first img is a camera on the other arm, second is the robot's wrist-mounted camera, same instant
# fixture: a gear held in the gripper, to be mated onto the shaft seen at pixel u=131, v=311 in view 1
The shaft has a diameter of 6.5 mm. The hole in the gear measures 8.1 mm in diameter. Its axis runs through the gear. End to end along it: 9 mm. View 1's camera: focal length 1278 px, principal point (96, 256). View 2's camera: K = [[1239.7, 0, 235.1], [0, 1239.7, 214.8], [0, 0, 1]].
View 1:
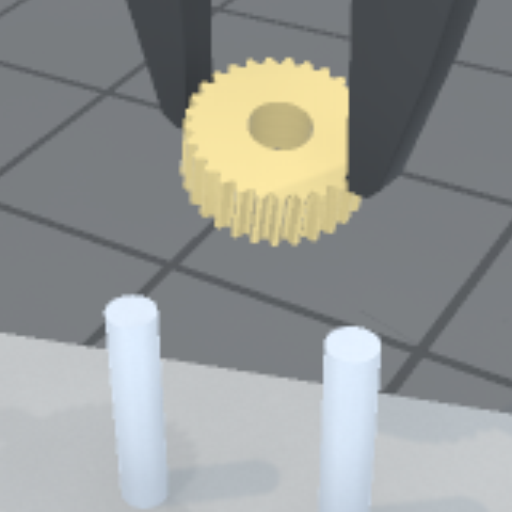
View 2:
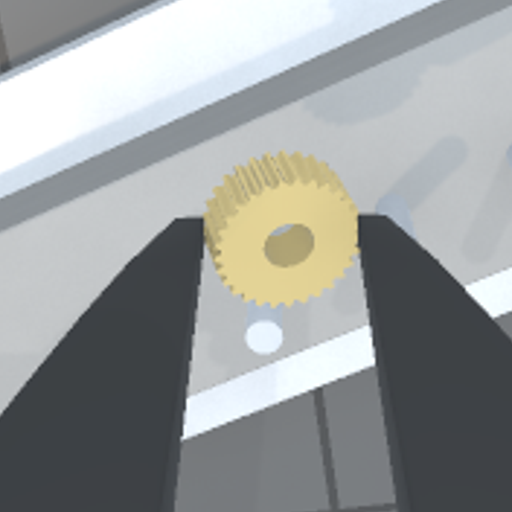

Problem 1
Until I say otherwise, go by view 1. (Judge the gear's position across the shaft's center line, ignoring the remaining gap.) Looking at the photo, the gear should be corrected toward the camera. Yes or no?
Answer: Yes
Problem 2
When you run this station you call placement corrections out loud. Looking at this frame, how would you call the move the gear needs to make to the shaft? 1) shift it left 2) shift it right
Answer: 1
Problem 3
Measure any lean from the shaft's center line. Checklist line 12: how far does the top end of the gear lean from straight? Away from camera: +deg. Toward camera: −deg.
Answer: -18°
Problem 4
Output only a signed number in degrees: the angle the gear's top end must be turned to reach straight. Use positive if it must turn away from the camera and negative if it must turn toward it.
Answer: 18
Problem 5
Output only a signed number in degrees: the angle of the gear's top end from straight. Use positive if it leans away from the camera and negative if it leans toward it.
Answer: -18
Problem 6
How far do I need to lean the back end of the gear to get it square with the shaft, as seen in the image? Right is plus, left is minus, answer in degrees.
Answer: -4°
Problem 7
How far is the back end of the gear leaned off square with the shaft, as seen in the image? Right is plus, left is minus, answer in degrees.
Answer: 4°
